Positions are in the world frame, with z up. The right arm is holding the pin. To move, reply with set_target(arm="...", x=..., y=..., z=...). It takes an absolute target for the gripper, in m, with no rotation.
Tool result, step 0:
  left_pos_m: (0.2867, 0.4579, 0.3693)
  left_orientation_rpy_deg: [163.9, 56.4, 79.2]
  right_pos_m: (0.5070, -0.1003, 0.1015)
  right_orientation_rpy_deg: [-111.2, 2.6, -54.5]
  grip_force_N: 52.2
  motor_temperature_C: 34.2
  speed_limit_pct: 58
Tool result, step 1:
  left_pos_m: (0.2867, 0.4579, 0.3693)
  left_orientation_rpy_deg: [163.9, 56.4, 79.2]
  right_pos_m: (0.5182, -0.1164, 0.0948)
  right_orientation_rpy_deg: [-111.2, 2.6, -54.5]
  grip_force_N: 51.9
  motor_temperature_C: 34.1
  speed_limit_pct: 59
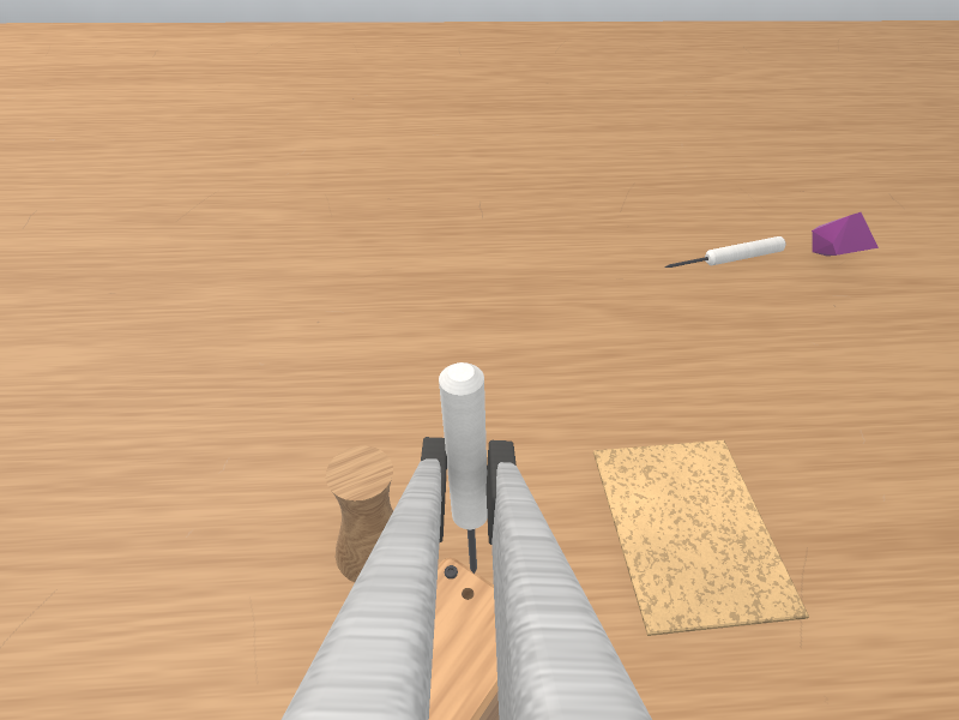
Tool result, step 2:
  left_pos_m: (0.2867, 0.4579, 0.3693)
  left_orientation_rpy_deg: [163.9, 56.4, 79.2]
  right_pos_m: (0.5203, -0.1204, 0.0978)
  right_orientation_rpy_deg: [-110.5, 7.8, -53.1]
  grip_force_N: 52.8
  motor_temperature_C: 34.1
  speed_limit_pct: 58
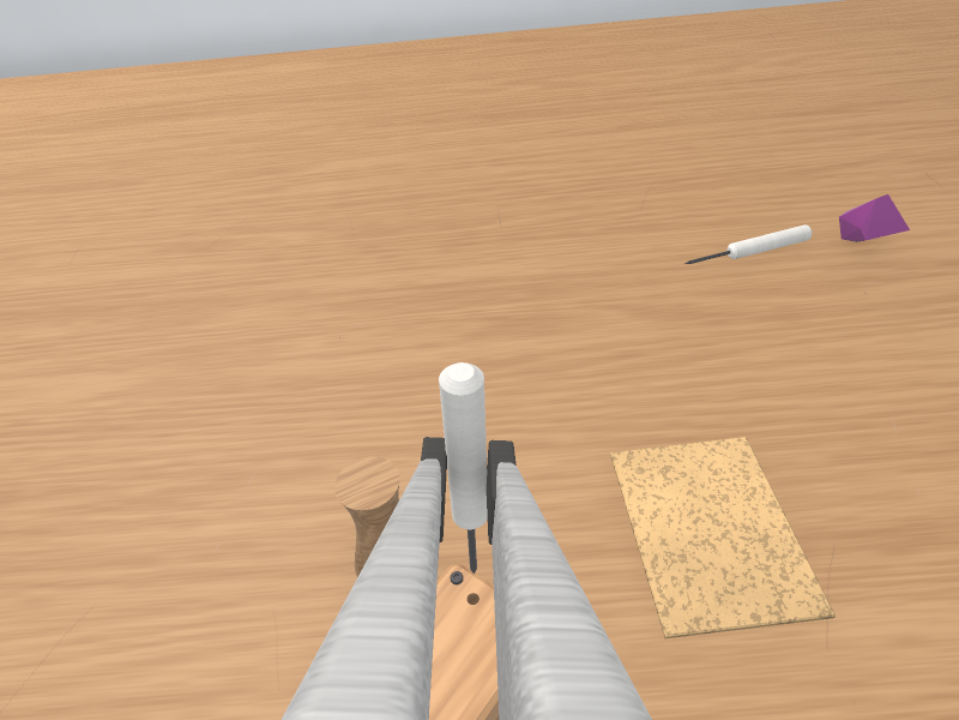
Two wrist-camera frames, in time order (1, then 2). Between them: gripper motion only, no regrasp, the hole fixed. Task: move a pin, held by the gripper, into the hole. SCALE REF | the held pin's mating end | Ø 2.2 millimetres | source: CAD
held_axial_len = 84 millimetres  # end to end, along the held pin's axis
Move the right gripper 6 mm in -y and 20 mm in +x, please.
set_target(arm="right", x=0.5403, y=-0.1264, z=0.0978)
